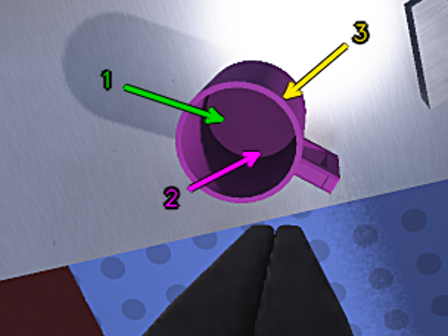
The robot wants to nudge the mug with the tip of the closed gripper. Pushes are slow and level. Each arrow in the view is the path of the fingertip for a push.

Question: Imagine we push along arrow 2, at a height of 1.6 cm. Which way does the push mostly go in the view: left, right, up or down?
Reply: right

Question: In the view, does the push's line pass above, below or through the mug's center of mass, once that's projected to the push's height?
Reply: Below it

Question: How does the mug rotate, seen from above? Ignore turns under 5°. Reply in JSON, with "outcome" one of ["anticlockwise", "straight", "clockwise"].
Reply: {"outcome": "anticlockwise"}
